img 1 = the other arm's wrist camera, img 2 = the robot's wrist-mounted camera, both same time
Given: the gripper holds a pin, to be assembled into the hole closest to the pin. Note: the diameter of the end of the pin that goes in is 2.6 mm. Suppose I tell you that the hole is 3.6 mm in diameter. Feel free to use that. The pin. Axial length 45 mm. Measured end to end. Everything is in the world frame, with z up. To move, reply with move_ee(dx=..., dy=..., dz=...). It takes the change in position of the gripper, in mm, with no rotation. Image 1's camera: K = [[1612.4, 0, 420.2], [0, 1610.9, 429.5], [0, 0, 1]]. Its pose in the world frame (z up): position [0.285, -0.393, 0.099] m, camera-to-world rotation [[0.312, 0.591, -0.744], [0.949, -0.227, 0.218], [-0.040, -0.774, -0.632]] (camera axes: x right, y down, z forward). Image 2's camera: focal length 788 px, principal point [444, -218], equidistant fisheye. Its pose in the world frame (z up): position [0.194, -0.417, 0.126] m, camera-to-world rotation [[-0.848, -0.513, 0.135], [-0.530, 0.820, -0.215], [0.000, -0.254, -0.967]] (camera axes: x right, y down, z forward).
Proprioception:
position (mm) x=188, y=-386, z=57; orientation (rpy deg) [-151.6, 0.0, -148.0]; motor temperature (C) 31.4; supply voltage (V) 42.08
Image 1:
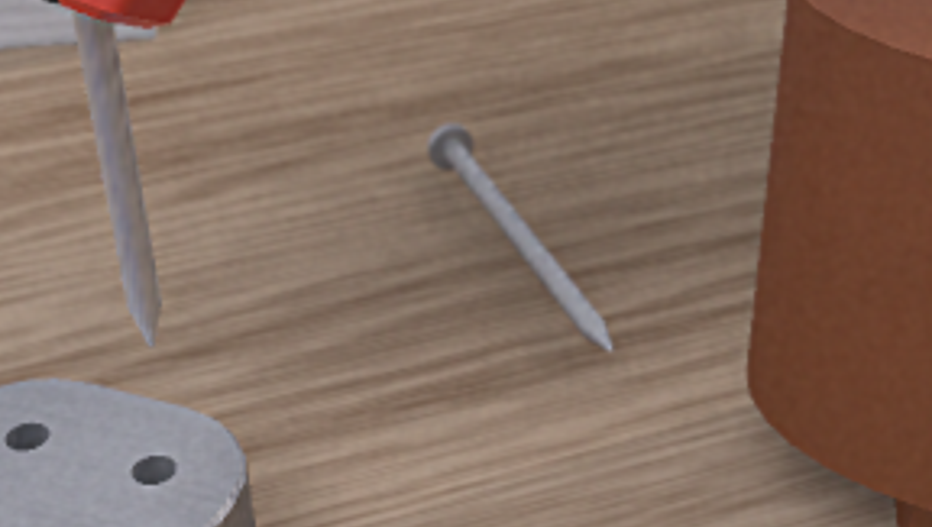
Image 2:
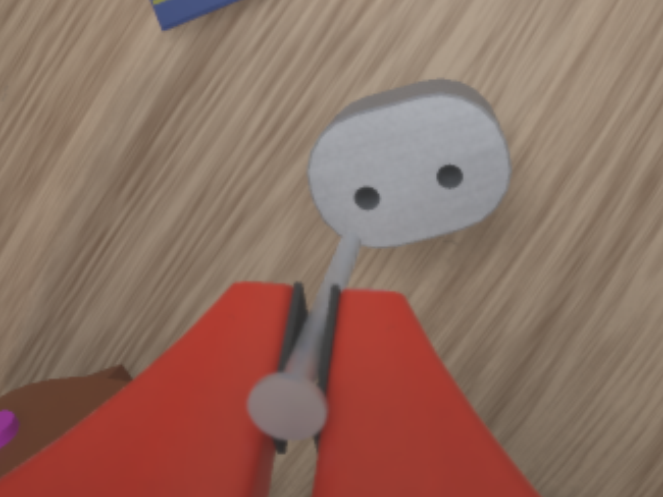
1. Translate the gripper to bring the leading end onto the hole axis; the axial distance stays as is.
move_ee(dx=0, dy=-2, dz=0)
